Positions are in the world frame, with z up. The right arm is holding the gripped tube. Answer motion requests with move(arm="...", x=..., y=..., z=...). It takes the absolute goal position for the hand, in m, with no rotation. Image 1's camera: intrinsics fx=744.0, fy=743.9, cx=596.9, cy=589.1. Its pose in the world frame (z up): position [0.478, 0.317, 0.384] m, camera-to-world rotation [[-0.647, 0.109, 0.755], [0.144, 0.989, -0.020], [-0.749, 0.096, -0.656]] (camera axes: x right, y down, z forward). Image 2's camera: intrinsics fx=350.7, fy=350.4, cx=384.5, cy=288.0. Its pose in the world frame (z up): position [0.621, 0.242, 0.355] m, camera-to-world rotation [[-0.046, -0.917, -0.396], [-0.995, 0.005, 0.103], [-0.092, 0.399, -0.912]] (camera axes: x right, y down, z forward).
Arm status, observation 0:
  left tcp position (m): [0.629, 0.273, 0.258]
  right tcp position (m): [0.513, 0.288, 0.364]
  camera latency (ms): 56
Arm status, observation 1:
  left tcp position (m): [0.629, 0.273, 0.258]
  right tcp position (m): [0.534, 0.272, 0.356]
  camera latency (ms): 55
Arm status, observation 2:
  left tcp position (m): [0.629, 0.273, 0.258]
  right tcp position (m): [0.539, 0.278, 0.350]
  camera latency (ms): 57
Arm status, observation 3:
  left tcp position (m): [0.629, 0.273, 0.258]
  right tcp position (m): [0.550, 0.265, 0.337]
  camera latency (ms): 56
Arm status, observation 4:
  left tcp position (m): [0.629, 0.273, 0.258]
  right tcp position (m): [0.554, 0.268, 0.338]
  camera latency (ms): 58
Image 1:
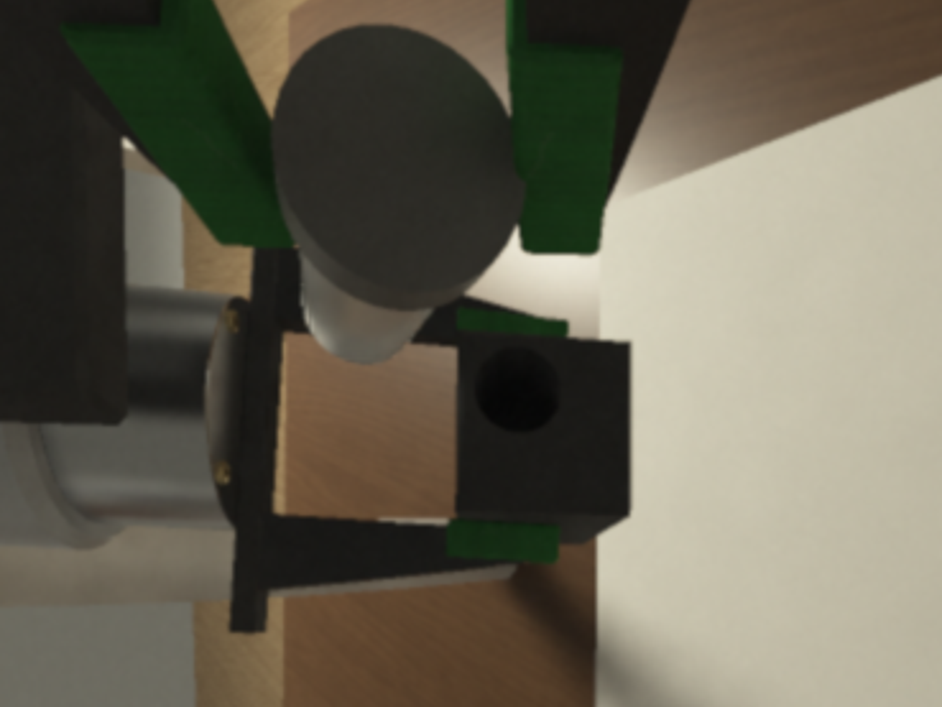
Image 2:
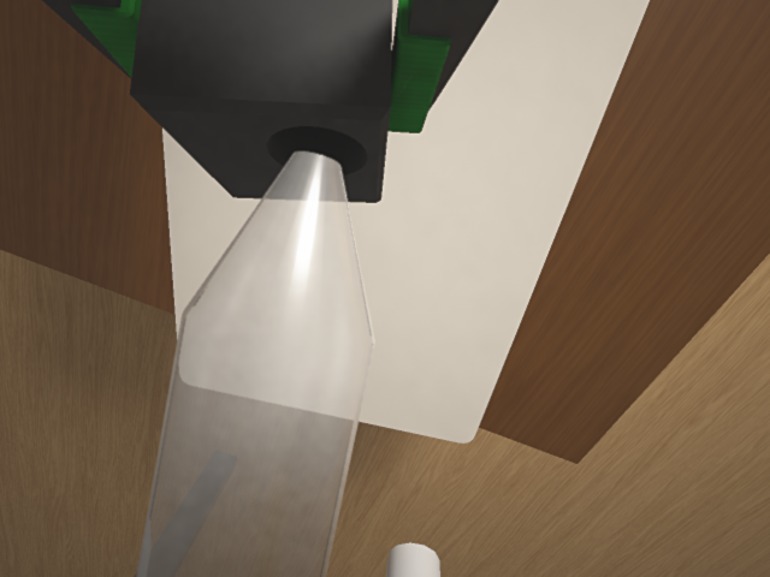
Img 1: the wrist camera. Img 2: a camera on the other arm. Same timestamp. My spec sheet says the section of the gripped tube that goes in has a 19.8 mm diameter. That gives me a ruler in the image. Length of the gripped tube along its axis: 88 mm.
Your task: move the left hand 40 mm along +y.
move(arm="left", x=0.629, y=0.313, z=0.258)

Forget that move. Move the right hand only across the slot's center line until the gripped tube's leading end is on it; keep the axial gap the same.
move(arm="right", x=0.537, y=0.279, z=0.309)

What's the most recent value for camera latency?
58 ms
